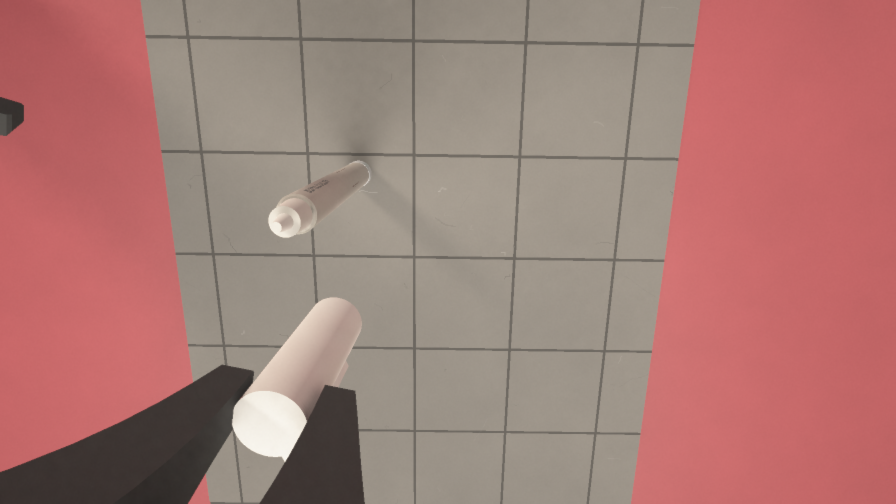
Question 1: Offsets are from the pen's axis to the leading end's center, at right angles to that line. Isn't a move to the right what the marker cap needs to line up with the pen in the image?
No
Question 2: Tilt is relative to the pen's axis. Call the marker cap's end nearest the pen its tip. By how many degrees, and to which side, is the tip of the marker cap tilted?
3° to the right
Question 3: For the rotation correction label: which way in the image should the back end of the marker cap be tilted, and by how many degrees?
Right, 3°
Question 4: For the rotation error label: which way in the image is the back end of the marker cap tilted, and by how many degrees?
Left, 3°
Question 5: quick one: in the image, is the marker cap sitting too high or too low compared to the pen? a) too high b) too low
b
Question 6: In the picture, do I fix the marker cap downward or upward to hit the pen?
Fix it upward in the picture.
